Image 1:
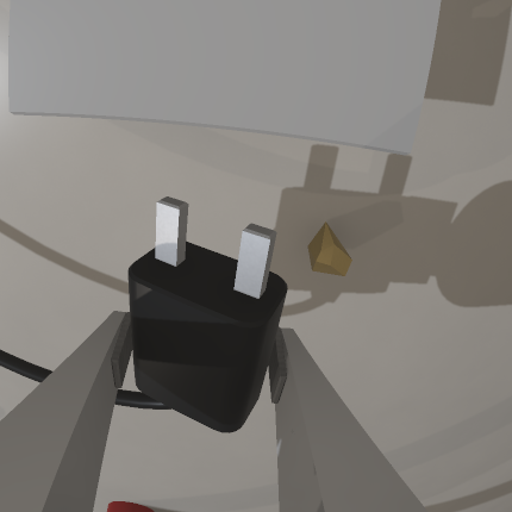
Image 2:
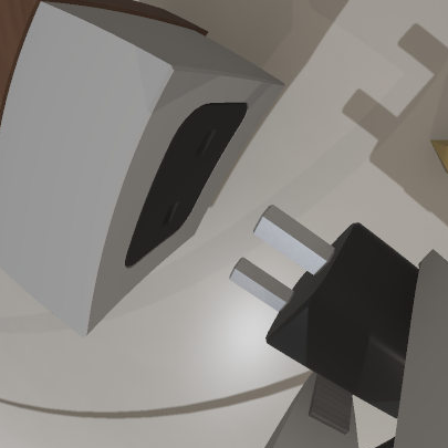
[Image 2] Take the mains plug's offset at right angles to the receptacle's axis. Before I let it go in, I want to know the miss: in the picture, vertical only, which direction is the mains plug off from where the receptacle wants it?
Down
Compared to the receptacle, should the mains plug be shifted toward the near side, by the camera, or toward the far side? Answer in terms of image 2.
Toward the far side, 8.6 mm.
